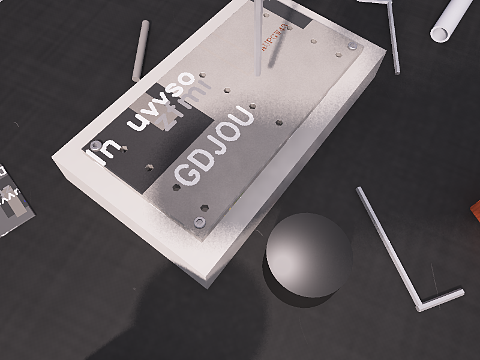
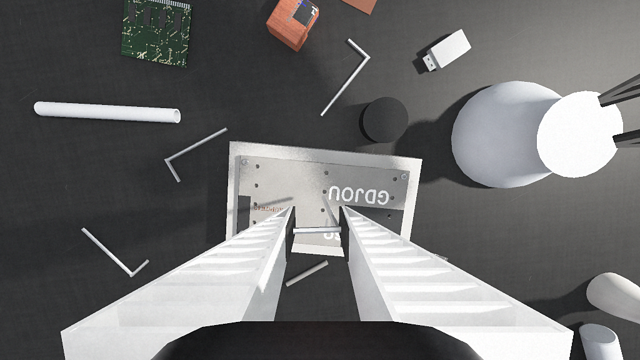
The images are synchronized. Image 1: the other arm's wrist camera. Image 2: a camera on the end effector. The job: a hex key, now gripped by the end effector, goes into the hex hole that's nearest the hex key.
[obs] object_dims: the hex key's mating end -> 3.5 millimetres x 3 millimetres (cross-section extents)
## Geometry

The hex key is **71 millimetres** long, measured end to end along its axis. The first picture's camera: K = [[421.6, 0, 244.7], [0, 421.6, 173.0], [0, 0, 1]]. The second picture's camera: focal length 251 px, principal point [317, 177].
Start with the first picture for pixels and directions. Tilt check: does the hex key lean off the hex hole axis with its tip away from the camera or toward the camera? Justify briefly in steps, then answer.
If it were straight, the hex key would be seen about 42° from end-on
It's seen about 38° from end-on
Its back end leans 42 - 38 = 4° toward the camera, so its tip points away from the camera
=> Away
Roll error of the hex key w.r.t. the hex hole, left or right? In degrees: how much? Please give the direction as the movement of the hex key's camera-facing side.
Unclear from this view: somewhere between 32° left and 12° right. I'd look again from closer, or from another side.
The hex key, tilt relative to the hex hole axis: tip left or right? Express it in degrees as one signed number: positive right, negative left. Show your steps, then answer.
Tip at [257, 74]
30 mm back along its center line: [258, 29]
If it were straight, that would be at [262, 26]
The difference has a component of 3.9 px left
At about 2.33 px/mm, that's 3.9 / 2.33 = 1.7 mm
Its back end leans asin(1.7 / 30) = 3° that way, so its tip points right
=> 3
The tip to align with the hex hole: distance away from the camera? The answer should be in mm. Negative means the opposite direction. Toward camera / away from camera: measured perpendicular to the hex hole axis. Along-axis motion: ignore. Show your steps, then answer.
The first picture: tip at [257, 74], hex hole at [252, 106]
The second picture: tip at [323, 197], hex hole at [324, 191]
Let g be the gap along the axis, d the offset away from the first picture's camera, and s the offset to the right in the first picture
s ≈ 0.8 mm
In the first picture it looks 15.7 mm out along the axis: 0.61 g + 0.79 d = 15.7
In the second picture it looks -1.4 mm across the axis (right is positive): -0.95 d - 0.32 s = -1.4
Solving: g = 24.2 mm, d = 1.2 mm
=> -1.2
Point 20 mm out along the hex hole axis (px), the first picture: [255, 81]
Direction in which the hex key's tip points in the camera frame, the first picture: [0.02, 0.42, 0.91]
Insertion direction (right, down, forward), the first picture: [-0.04, 0.48, 0.88]
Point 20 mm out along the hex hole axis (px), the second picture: [325, 196]
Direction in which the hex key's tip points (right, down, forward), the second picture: [-0.09, -0.17, 0.98]
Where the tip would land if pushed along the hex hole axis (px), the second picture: [322, 191]
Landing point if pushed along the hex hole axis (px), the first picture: [254, 104]
